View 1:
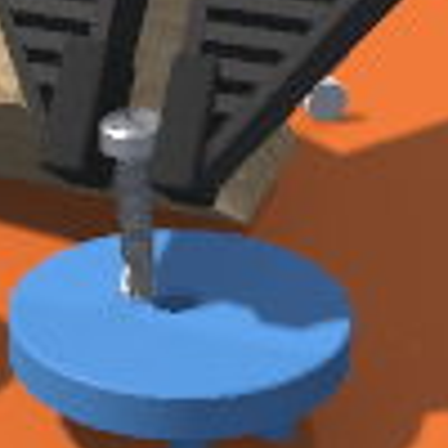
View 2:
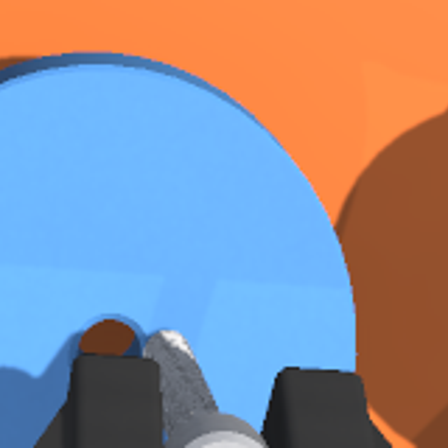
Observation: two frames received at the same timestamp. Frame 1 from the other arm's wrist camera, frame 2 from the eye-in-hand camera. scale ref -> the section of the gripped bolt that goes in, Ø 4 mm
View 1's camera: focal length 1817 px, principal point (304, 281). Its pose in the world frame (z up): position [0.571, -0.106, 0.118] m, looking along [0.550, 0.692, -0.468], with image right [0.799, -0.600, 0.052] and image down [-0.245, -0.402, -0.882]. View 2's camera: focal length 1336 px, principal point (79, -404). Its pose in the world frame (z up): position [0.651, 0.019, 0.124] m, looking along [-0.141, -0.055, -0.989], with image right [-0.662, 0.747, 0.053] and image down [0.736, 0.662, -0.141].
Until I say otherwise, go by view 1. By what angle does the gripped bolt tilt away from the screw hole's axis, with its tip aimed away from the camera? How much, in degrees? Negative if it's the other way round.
+1
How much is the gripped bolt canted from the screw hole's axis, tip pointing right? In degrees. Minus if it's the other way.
+2
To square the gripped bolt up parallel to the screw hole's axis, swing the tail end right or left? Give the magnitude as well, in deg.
Right, 2°
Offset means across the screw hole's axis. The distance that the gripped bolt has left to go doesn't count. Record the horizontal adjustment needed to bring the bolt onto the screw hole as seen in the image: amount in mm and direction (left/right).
4.2 mm right
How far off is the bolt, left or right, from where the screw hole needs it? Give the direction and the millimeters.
4.2 mm left
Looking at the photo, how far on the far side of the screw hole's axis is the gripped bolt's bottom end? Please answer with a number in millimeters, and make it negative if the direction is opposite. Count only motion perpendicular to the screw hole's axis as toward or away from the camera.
+1.1
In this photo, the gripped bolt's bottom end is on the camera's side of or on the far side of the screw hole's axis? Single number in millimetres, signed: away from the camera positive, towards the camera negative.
+1.1
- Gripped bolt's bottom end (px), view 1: (139, 293)
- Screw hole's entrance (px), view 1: (174, 299)
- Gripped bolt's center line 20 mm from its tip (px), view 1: (133, 141)
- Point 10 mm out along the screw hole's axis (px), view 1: (176, 224)
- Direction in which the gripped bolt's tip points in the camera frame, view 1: [-0.01, 0.87, 0.49]
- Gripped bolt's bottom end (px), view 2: (167, 356)
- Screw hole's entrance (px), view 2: (110, 357)
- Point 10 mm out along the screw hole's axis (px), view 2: (121, 418)
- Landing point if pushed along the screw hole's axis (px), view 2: (166, 355)
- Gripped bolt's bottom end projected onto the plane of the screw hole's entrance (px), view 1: (139, 294)
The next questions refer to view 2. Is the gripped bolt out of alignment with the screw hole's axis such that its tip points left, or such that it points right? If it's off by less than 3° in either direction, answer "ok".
ok
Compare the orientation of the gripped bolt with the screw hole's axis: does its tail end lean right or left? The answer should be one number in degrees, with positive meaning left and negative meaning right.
-2
